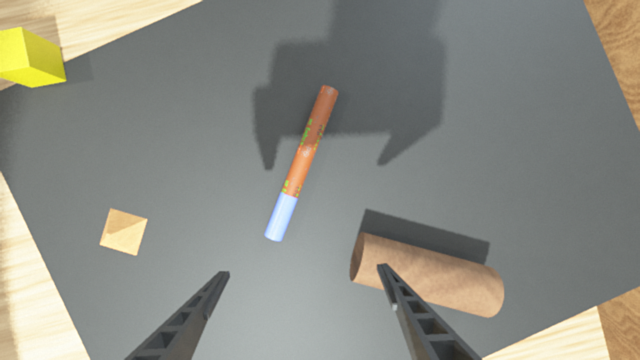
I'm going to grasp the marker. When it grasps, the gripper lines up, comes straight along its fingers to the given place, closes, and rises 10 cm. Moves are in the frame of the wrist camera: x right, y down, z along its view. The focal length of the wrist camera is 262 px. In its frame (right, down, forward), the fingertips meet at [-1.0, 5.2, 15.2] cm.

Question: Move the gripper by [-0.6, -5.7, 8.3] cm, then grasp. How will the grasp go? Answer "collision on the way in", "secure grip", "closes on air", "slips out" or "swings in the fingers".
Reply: secure grip
